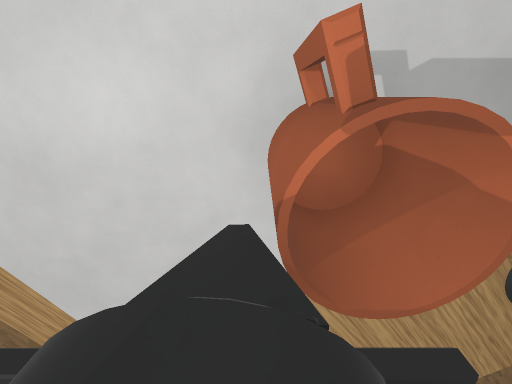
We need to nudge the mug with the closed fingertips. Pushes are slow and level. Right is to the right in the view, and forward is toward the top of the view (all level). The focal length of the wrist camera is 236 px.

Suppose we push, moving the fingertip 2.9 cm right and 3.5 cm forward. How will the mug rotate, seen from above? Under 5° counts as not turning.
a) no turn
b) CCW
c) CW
c

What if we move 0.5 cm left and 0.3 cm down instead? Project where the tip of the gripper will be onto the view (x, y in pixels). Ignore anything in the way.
(230, 227)

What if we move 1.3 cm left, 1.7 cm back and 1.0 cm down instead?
(217, 248)

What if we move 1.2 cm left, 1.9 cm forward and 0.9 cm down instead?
(214, 185)
